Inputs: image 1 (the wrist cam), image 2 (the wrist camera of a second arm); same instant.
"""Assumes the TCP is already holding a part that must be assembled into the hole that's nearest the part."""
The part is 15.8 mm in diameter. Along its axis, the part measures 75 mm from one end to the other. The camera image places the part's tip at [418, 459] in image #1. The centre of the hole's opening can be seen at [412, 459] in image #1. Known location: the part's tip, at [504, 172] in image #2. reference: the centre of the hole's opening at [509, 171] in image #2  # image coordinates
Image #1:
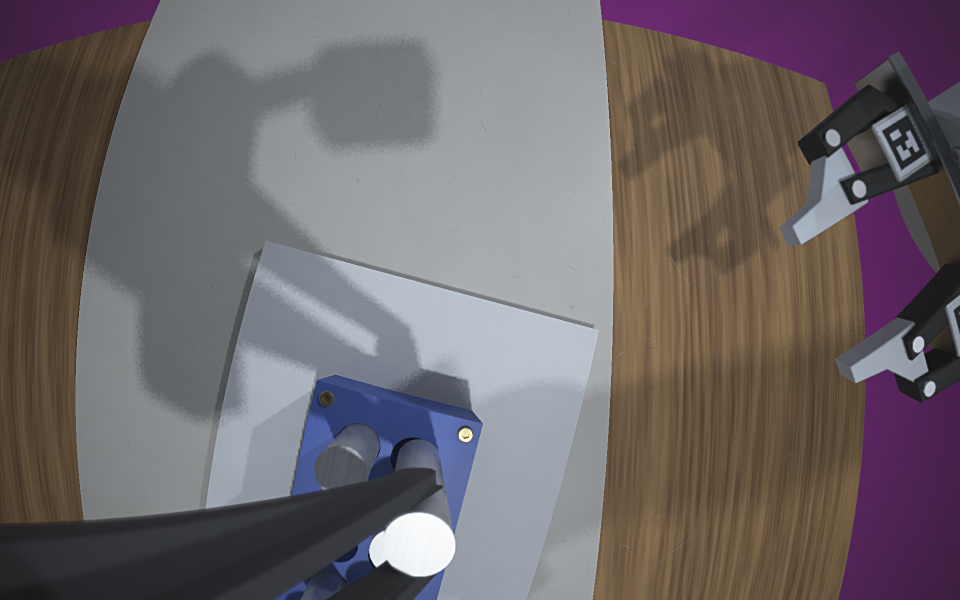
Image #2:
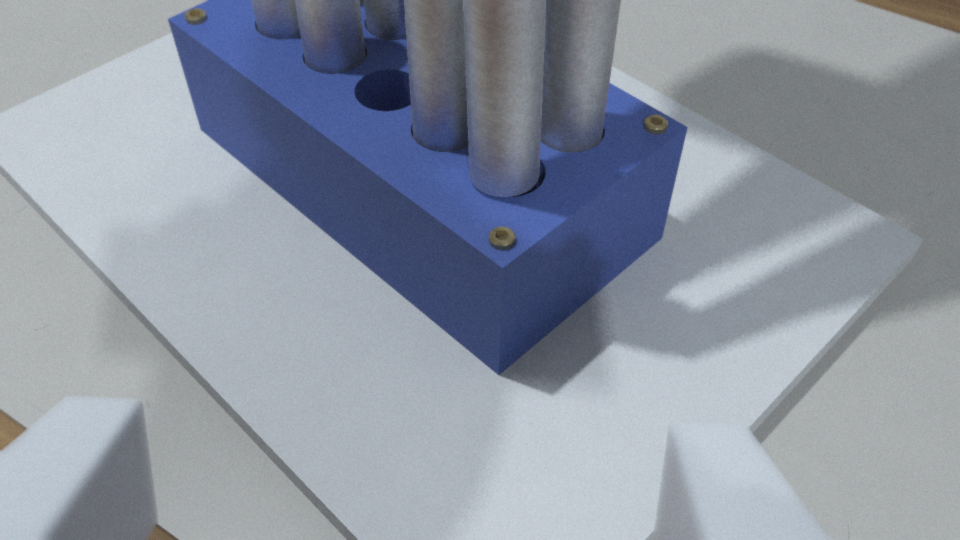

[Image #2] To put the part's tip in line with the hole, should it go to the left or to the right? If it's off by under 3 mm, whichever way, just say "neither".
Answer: neither
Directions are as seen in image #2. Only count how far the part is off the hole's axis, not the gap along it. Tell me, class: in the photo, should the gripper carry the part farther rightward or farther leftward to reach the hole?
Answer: It should carry it farther rightward.
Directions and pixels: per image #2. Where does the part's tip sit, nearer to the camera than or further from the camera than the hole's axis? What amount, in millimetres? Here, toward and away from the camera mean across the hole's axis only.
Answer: 2 mm nearer
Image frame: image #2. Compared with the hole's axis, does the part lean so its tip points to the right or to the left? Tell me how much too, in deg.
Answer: 1° right
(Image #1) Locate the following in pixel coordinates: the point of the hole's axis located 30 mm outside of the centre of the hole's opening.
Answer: [411, 480]
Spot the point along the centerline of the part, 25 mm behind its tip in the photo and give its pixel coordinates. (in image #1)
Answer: [418, 479]
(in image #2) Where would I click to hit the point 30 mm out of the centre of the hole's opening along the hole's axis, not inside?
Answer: [513, 61]
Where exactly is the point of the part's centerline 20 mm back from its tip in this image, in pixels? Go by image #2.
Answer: [504, 101]
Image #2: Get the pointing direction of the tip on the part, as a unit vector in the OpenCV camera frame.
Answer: [0.02, 0.67, 0.75]
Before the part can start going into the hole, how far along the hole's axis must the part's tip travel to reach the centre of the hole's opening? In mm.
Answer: 1 mm
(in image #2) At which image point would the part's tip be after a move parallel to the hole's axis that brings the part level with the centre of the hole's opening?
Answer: [504, 176]
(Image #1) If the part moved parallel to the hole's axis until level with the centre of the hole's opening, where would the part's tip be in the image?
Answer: [418, 459]
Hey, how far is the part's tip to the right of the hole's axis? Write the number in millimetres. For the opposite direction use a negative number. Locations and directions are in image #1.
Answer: 2
